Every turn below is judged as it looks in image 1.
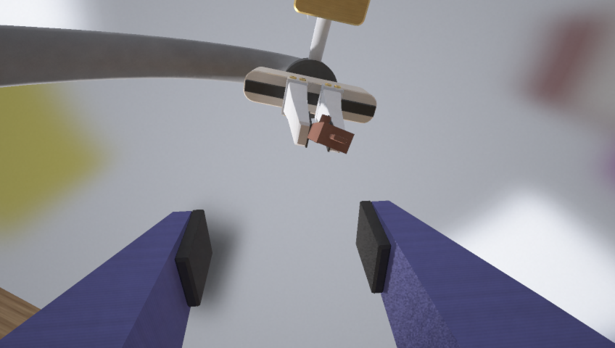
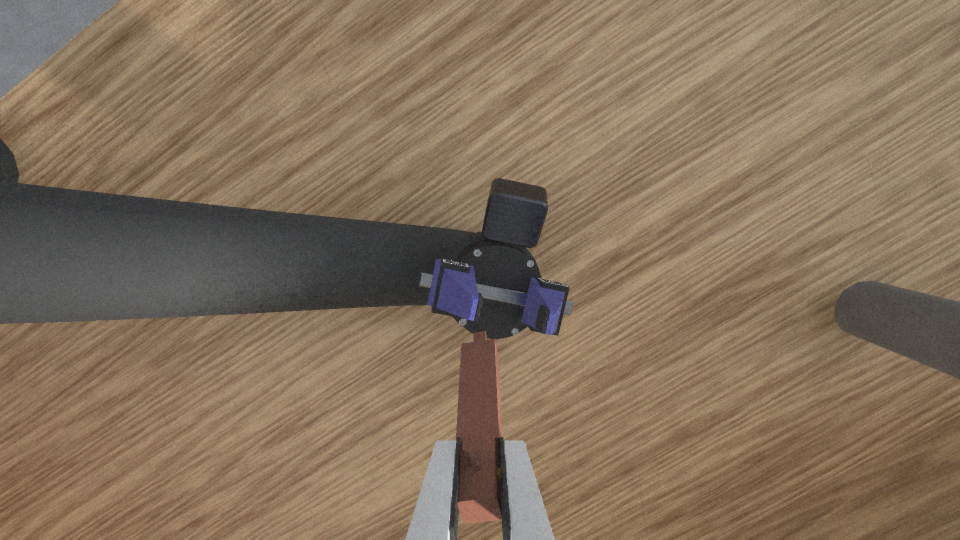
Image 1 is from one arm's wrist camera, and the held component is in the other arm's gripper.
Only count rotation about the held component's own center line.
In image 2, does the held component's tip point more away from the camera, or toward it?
away

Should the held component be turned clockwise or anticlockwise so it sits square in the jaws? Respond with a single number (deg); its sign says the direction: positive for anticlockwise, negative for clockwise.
+10.5
